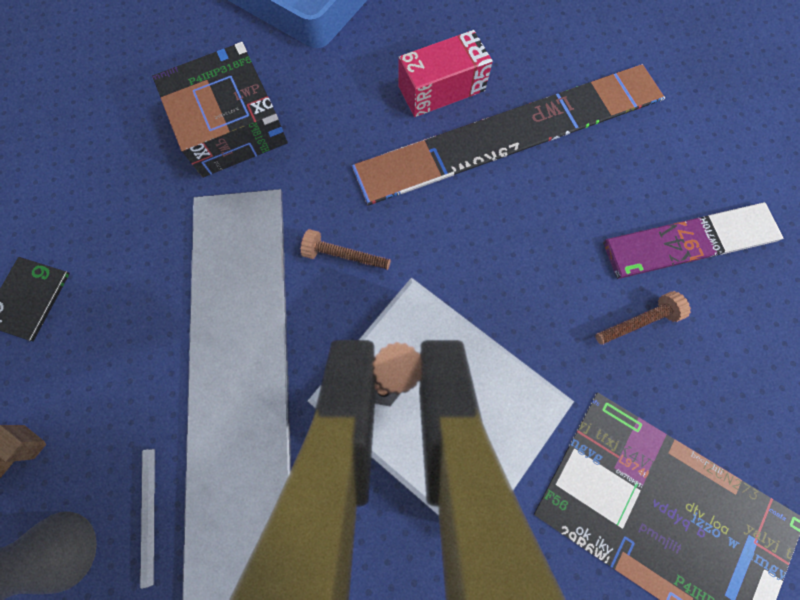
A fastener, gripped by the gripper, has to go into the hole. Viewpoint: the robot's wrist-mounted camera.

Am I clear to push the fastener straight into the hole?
No. Tilt the fastener's tail end 8° left and 3° down in the image, pivoting on its leading end. Then push it straight in.
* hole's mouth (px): x=384, y=389
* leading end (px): x=382, y=386
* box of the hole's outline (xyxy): [376, 381, 391, 397]
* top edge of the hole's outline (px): x=384, y=381
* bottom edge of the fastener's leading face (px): x=382, y=394
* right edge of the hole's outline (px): x=391, y=389
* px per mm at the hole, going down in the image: 3.0
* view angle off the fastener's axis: 9°
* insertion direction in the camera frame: [0.01, 0.27, 0.96]
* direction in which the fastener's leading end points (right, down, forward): [-0.13, 0.31, 0.94]
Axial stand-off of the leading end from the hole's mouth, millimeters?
Unclear when looking along the axis: roughly 0 to 16 mm. A side view would help.
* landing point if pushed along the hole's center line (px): x=384, y=389
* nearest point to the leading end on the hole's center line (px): x=382, y=386
